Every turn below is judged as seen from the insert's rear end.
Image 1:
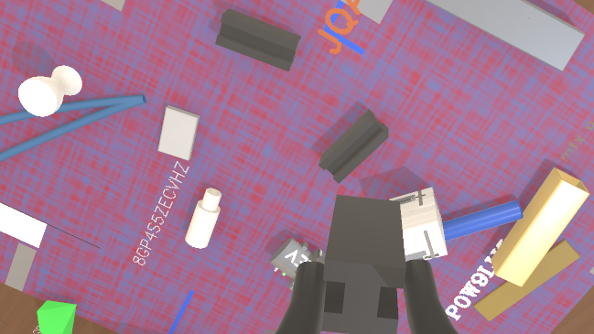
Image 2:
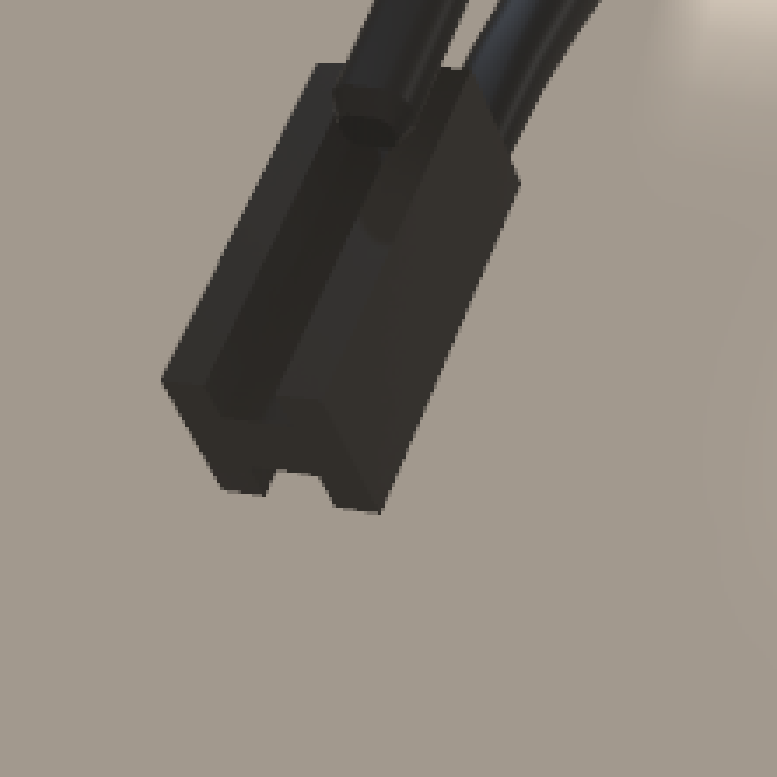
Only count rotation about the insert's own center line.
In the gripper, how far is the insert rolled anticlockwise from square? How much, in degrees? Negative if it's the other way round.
-7
